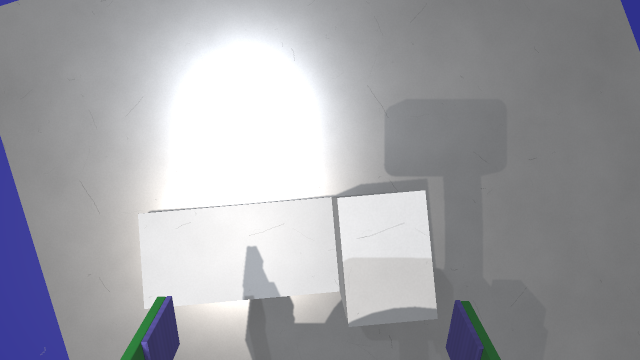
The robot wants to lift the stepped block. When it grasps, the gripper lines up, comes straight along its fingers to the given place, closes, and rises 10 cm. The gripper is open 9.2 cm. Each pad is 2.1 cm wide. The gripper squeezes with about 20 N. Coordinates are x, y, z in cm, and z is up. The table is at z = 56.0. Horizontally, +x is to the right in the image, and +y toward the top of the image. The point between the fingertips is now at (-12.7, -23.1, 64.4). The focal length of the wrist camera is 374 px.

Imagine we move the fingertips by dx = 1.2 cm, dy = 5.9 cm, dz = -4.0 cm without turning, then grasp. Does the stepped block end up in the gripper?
Yes.
